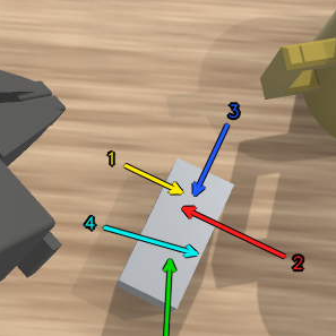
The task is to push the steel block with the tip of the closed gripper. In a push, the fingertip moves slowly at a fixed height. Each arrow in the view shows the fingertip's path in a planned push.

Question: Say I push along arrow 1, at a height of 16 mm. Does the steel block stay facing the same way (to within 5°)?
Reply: No
